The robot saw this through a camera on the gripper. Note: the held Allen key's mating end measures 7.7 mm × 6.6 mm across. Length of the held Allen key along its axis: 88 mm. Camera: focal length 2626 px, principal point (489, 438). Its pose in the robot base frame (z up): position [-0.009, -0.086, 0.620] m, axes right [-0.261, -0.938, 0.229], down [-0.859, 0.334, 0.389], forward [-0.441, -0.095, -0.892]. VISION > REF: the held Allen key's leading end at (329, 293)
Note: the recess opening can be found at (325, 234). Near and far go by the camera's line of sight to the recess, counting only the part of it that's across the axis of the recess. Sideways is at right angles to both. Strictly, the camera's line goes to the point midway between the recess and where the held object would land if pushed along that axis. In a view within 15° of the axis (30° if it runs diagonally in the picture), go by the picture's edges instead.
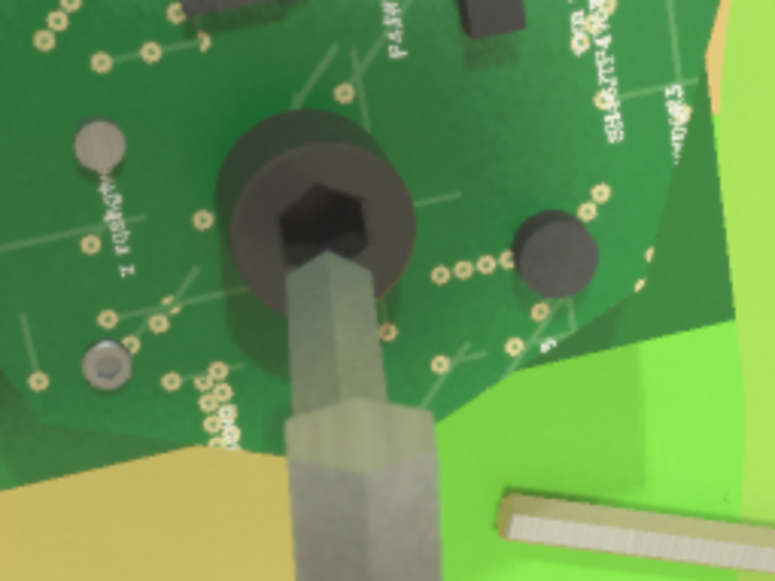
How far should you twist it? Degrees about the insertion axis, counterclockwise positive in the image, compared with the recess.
+7
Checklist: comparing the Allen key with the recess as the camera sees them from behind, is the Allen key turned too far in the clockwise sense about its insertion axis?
Yes
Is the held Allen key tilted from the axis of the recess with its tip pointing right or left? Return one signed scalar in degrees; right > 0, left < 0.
9
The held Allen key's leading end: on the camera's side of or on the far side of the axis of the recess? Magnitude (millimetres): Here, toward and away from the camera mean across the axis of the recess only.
0 mm
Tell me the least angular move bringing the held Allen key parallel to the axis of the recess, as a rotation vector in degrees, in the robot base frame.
[9, 1, 0]
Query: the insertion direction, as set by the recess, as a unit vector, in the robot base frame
[0.00, 0.00, -1.00]
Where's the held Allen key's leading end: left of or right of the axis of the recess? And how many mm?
left, 2 mm
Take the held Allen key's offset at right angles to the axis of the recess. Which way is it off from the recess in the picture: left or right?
Left
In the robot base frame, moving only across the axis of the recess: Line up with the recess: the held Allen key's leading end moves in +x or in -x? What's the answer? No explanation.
+x
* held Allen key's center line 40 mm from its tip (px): (351, 538)
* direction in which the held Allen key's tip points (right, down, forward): [-0.09, -0.44, 0.89]
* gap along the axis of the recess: 11 mm
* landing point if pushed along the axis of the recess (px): (306, 248)
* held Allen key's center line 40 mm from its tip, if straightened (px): (437, 504)
